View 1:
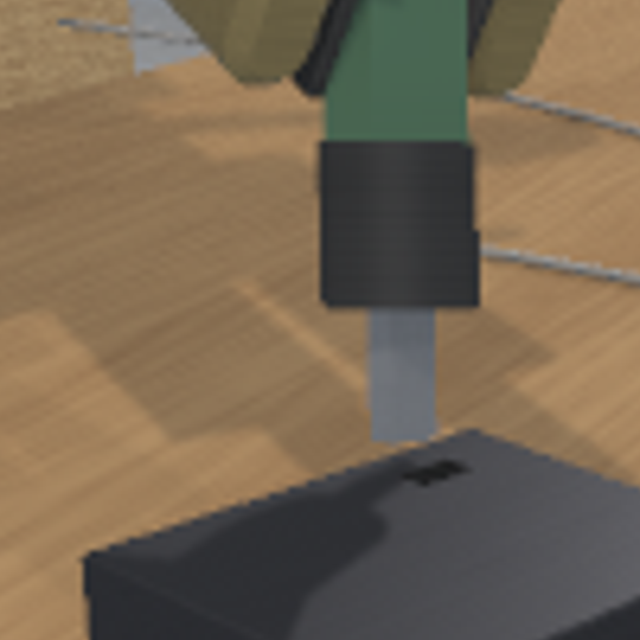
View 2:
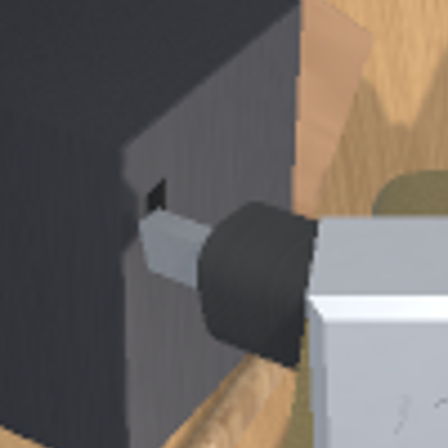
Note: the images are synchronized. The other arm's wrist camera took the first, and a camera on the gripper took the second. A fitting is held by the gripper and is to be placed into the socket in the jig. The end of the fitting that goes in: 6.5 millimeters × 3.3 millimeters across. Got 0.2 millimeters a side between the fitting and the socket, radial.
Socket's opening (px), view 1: [435, 472]
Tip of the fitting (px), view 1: [404, 440]
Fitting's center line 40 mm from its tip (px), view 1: [395, 36]
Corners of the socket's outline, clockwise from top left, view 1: [398, 475], [447, 459], [472, 468], [424, 485]
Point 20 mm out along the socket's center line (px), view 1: [435, 282]
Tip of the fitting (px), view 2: [152, 238]
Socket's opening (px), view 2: [155, 211]
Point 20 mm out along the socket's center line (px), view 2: [306, 266]
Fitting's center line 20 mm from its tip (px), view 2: [286, 288]
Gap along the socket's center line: 2 mm
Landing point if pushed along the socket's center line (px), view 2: [135, 232]
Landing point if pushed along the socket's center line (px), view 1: [404, 461]
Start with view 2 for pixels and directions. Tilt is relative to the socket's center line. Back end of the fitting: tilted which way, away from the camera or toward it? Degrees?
Toward the camera, 14°
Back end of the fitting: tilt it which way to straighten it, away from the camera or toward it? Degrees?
Away from the camera, 14°
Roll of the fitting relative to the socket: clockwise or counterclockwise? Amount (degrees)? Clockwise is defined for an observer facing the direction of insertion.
Unclear from this view: somewhere between 19° clockwise and 18° counterclockwise. I'd look again from closer, or from another side.
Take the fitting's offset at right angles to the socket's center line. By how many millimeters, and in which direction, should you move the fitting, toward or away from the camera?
3 mm away from the camera
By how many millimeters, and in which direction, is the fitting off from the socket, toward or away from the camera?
3 mm toward the camera
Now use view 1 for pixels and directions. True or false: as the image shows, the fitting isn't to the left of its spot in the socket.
False
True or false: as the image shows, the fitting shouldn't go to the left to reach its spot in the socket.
True
